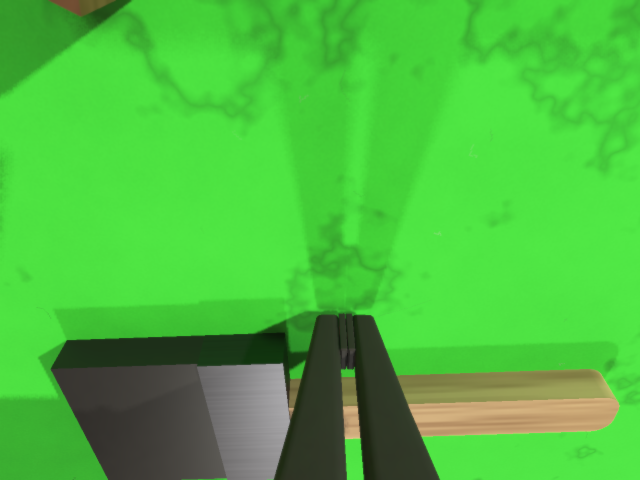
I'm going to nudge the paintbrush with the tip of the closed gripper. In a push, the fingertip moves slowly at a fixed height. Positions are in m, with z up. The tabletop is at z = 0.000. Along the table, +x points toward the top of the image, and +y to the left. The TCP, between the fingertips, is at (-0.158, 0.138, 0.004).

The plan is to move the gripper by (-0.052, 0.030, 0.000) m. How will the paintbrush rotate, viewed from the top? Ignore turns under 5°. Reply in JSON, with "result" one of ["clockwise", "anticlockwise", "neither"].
{"result": "neither"}
